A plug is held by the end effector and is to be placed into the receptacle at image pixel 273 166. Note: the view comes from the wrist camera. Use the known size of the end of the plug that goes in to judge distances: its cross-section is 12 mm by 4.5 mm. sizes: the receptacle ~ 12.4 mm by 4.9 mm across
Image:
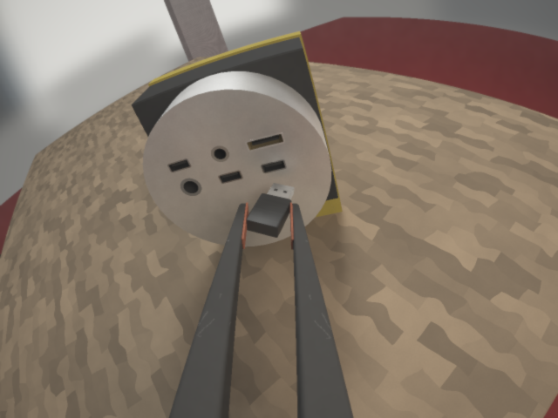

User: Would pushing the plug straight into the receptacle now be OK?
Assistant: No. Swing the plug's rear end 19 deg right, pivoting on its tip. Turn it 16 deg counterclockwise, as seen from its rear end. Shift the plug 6 mm left and 8 mm to the near side. Then slide it straight in.
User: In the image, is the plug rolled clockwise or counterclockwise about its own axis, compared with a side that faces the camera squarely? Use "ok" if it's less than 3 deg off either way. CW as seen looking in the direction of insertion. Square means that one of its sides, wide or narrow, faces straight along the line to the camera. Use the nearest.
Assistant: Counterclockwise
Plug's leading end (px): [283, 187]
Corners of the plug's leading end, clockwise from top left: [273, 182], [294, 186], [294, 193], [273, 188]
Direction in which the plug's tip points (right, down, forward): [0.33, -0.64, 0.70]
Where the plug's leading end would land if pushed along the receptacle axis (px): [283, 178]
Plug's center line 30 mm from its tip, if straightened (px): [284, 225]
